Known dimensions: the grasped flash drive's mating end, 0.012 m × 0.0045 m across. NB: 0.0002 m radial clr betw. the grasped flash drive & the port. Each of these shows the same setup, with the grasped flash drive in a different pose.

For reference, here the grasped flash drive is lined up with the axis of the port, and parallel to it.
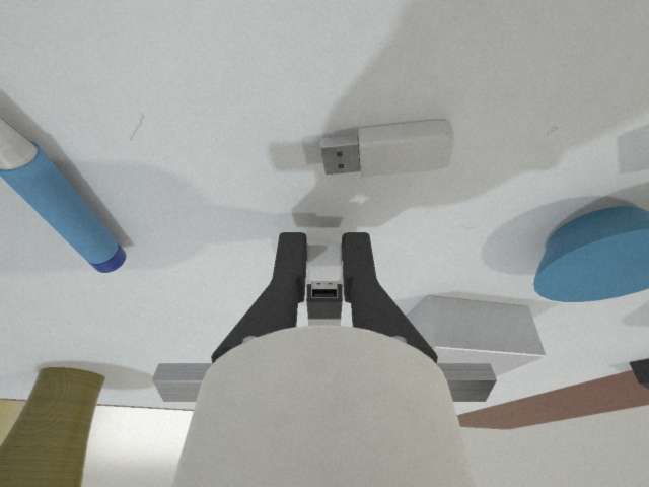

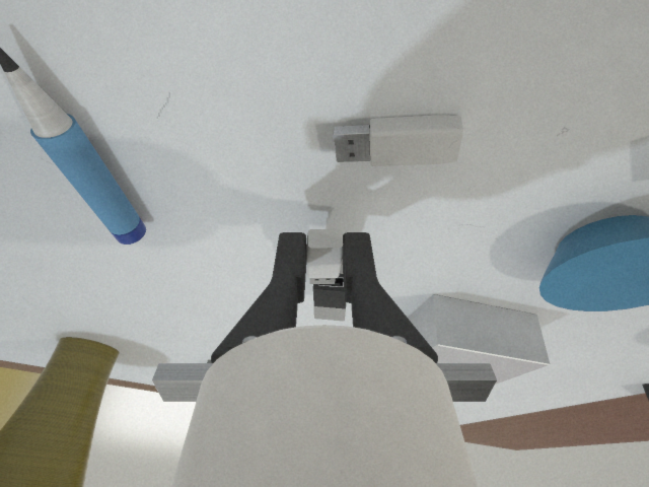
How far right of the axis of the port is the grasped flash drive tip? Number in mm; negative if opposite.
-4
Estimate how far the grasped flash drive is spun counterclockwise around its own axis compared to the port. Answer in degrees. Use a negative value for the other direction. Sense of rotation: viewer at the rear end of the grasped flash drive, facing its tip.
7
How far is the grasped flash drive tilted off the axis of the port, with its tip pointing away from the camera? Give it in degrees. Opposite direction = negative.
6
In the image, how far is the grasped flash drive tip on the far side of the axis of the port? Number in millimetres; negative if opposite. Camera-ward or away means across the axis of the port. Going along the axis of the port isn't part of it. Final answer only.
-4
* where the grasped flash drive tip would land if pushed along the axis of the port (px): (322, 288)
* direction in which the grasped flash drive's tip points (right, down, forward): [-0.04, 0.49, 0.87]
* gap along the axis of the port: 9 mm

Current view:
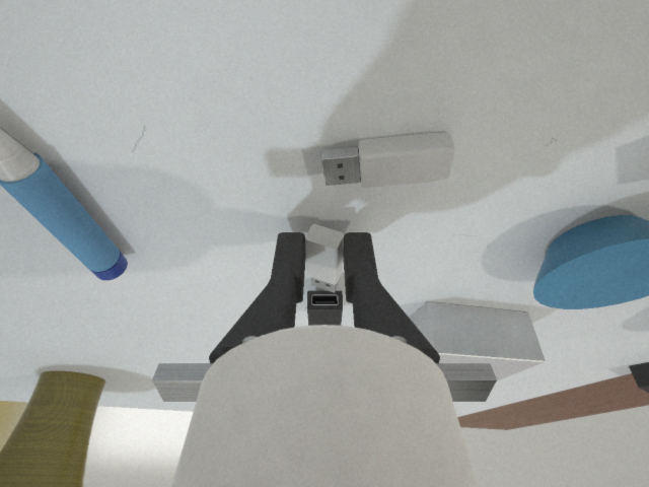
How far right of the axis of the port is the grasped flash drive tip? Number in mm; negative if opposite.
0
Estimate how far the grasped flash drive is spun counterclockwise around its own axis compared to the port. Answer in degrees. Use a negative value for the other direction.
-21
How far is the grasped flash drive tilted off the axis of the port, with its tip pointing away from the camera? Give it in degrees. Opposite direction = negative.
0
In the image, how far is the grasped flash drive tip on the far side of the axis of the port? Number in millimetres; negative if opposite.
2
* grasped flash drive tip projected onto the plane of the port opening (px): (324, 295)
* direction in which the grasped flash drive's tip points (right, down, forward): [0.00, 0.57, 0.82]
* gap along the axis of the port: 11 mm
